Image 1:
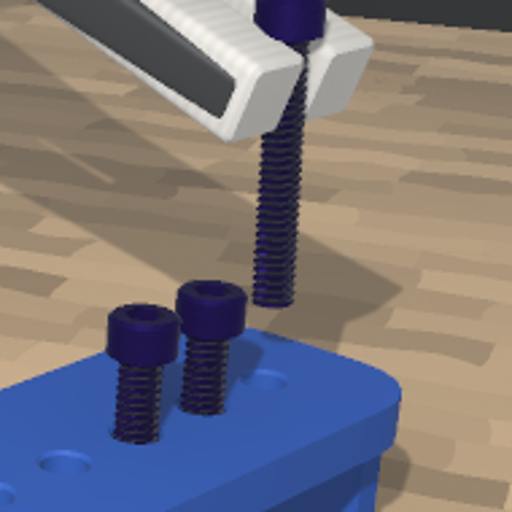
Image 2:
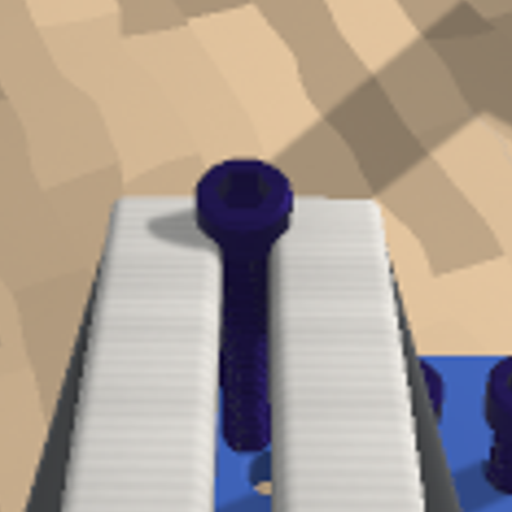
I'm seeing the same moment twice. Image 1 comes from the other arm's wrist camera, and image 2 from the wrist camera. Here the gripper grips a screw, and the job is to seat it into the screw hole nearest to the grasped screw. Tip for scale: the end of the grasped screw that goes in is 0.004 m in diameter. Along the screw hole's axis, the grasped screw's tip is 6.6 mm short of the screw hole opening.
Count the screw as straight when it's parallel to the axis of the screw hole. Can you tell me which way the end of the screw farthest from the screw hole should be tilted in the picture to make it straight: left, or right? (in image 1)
Right
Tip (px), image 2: (247, 433)

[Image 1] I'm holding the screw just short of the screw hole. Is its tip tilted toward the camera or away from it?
Toward the camera.
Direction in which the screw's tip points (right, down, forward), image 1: [0.02, 0.94, 0.35]
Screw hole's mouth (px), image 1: (264, 379)
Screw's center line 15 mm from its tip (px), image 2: (245, 313)

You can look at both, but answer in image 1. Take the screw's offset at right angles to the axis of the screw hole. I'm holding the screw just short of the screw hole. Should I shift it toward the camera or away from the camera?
I should shift it toward the camera.

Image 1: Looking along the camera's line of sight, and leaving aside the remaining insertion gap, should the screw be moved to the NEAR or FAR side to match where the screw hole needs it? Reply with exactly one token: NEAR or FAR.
NEAR
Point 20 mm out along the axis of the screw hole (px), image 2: (278, 304)
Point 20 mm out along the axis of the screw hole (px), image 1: (285, 170)
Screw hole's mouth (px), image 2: (273, 470)
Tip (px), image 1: (272, 302)
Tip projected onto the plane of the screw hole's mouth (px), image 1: (265, 369)
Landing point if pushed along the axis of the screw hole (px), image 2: (247, 484)

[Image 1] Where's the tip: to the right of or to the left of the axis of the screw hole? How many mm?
0 mm
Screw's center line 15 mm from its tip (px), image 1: (282, 142)
